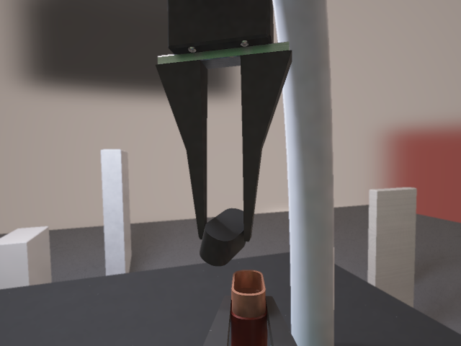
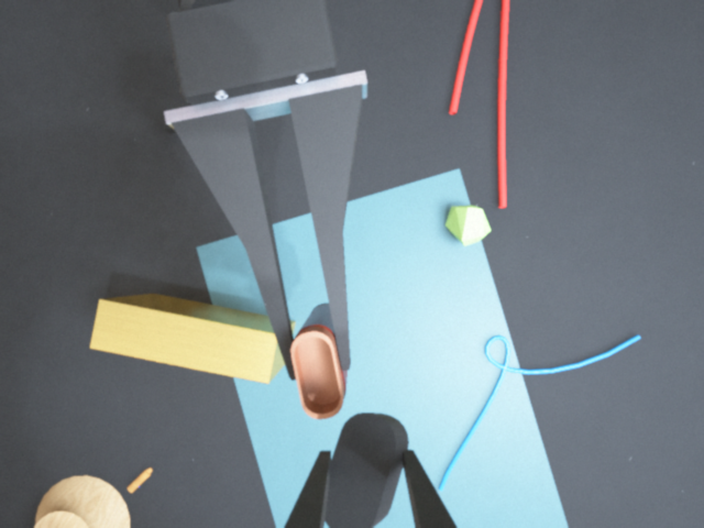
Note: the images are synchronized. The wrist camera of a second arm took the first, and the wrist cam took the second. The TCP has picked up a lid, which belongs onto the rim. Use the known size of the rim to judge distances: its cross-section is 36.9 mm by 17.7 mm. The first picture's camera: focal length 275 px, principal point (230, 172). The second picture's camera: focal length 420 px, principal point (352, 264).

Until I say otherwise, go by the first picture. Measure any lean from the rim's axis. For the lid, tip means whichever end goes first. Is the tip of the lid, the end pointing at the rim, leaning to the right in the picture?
No
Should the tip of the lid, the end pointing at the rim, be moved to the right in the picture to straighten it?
Yes
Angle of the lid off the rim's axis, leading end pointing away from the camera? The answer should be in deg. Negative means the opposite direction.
26.6
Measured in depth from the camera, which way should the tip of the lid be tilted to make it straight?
Toward the camera
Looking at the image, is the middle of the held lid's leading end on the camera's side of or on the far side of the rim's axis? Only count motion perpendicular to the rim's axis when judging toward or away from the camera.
far side
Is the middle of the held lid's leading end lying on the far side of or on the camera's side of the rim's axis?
far side
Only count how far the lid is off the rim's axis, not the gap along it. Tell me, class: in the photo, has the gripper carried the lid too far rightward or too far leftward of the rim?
It has carried it too far leftward.
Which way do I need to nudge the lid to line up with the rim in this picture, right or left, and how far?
Right, 15 mm
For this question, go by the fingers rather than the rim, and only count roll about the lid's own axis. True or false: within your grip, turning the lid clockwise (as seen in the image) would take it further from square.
True
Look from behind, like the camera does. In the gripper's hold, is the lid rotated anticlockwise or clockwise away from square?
It's rotated clockwise by 20.8 degrees.
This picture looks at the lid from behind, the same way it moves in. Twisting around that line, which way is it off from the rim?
Clockwise.
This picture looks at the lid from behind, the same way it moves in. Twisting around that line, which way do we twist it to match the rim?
Counterclockwise.
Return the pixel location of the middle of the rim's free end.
(248, 281)
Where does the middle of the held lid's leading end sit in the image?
(223, 247)
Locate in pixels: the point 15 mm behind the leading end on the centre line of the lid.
(227, 230)
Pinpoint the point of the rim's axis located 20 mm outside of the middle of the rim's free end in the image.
(247, 245)
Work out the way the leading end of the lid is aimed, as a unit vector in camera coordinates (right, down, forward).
[-0.22, 0.88, 0.43]
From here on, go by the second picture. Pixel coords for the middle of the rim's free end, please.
(317, 375)
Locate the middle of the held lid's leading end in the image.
(374, 466)
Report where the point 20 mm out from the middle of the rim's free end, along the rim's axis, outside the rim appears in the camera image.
(312, 393)
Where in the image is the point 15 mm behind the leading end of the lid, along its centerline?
(363, 470)
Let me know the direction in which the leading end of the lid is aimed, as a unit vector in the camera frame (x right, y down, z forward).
[0.33, 0.33, 0.88]
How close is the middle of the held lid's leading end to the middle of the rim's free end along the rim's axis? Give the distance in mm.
9 mm
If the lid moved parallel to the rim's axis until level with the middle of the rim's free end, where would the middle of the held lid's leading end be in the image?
(373, 455)
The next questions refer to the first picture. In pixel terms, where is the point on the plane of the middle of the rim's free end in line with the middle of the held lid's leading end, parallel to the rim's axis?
(223, 260)
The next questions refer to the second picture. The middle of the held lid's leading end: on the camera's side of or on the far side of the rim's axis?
far side
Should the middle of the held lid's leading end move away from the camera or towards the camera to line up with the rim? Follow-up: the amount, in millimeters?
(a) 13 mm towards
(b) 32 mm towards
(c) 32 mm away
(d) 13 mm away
b
